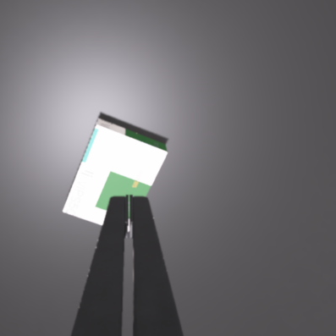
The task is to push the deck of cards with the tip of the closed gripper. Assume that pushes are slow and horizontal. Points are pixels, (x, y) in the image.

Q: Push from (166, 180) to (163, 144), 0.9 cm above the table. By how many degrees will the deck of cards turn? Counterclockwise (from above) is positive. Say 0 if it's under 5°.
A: 10
